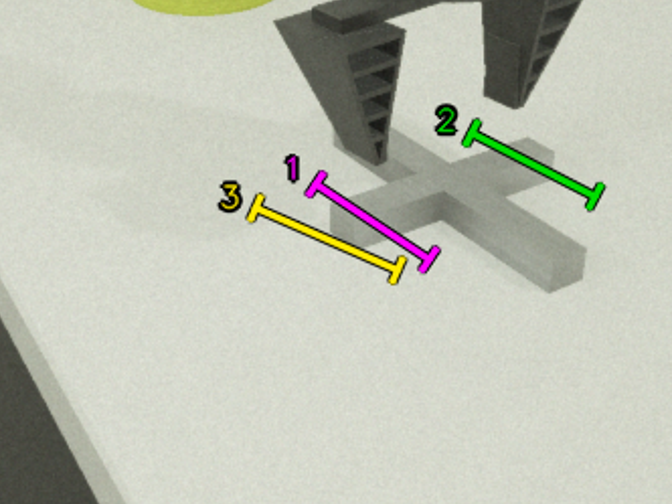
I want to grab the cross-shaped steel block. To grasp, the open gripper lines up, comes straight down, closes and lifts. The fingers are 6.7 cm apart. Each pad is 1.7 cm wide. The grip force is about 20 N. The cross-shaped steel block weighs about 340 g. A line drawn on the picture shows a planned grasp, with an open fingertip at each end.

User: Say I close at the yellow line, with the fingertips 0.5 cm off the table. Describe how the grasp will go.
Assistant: It slips out as the fingers close.
